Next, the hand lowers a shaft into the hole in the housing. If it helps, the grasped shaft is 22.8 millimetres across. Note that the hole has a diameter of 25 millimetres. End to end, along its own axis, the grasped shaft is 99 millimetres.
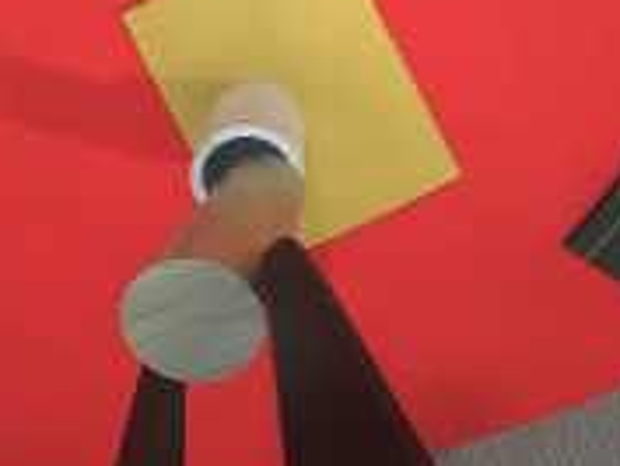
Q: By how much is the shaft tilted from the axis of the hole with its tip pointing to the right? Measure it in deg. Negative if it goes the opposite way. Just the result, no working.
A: +5
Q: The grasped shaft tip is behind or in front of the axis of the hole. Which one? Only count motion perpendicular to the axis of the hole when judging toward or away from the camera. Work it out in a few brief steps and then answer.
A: Tip at [264, 193], hole at [246, 177]
Gap along the axis ≈ 3.1 mm
Pushed straight in, it lands at [264, 189]
Its miss has a component of 10.0 px away from the viewer
Scale that way ≈ 3.21 px/mm
Offset = 10.0 / 3.21 = 3.1 mm
Answer: Behind
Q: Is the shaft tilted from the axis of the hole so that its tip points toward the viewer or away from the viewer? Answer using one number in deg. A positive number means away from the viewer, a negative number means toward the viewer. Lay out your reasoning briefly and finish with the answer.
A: If it were straight, the shaft would be seen about 22° from end-on
It's seen about 14° from end-on
Its back end leans 22 - 14 = 8° toward the viewer, so its tip points away from the viewer
Answer: +8
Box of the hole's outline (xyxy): [201, 136, 292, 216]
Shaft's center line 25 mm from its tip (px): [252, 215]
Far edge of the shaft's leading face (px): [258, 231]
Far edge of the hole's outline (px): [241, 216]
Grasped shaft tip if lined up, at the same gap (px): [246, 181]
